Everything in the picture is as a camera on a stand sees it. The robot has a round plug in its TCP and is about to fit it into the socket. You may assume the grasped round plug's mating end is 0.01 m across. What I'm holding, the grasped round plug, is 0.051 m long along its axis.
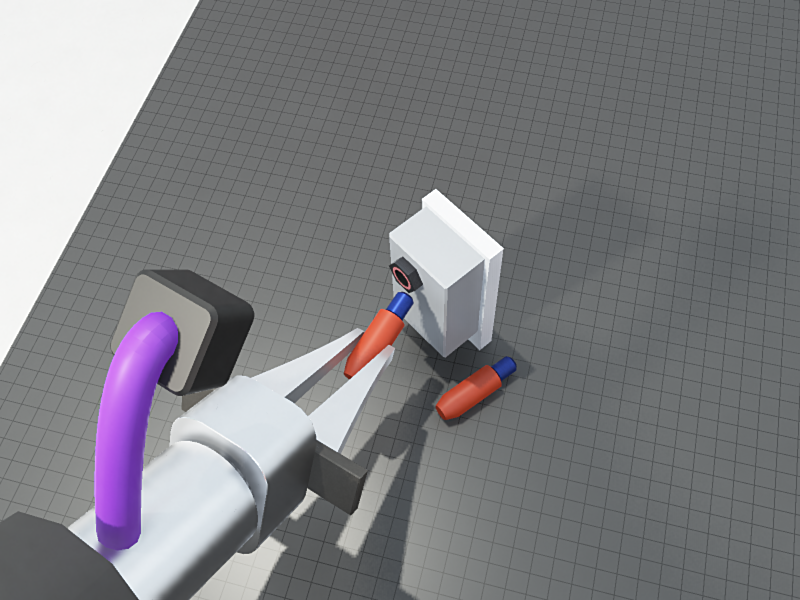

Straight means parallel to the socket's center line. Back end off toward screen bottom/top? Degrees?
Toward screen bottom, 17.7°
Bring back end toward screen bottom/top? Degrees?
Toward screen top, 17.7°
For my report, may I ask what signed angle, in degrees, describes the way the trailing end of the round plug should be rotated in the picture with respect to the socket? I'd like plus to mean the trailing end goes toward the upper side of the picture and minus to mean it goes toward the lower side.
+17.7°
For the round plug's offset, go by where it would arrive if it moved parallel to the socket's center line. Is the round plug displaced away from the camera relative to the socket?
Yes
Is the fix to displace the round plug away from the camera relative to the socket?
No
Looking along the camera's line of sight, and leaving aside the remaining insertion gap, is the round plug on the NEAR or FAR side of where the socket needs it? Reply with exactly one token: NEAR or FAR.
FAR
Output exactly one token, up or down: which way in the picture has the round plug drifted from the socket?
down
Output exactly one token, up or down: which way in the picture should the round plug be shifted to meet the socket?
up
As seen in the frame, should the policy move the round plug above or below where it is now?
Above
